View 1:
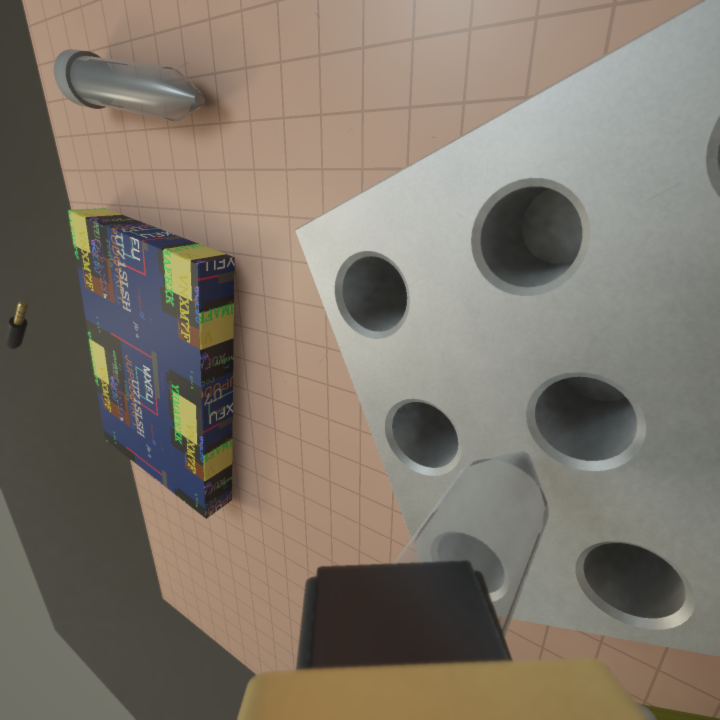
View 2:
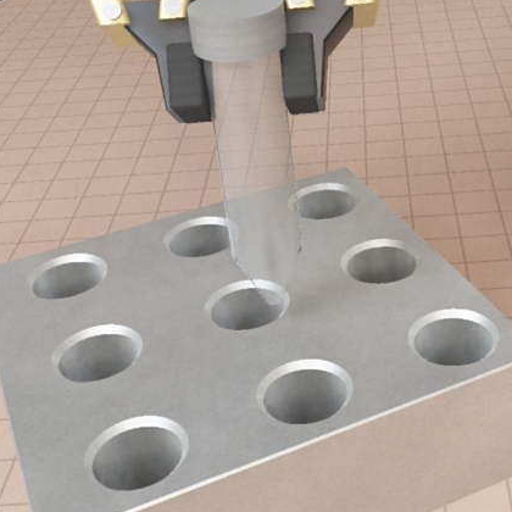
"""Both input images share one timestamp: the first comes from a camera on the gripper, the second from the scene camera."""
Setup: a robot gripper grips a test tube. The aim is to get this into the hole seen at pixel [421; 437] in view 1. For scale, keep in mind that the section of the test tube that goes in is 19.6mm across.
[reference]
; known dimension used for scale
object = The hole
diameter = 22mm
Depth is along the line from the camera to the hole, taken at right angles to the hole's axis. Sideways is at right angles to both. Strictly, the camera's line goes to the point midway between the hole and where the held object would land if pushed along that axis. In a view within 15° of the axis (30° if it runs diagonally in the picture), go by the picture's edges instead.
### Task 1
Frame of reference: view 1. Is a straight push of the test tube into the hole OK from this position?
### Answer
Not yet. Shift the test tube 23.7 mm to the left and 20.9 mm further from the camera. Then guide it straight in.
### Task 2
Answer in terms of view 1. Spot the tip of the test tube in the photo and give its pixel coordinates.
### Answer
(521, 459)
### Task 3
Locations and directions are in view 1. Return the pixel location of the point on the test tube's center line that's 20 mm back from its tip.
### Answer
(495, 507)
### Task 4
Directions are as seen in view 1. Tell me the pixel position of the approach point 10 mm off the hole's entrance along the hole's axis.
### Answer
(405, 454)
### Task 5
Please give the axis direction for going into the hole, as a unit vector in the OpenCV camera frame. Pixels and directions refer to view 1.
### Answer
[0.55, -0.32, 0.77]
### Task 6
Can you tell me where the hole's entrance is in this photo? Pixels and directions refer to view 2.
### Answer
(304, 390)
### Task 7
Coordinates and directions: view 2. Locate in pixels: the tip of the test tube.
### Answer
(274, 300)
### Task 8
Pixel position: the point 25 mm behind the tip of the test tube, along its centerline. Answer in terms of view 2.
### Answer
(264, 224)
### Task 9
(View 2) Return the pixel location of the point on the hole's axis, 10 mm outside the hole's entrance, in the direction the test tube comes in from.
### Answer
(301, 360)
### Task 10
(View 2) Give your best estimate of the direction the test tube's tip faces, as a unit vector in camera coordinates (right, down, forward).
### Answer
[0.07, 0.89, 0.46]
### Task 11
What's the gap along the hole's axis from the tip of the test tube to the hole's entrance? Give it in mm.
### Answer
8.1 mm
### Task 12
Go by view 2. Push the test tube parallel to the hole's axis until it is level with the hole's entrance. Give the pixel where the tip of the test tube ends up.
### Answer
(277, 323)
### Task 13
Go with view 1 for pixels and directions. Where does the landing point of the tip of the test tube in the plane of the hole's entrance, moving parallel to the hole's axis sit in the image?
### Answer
(530, 443)
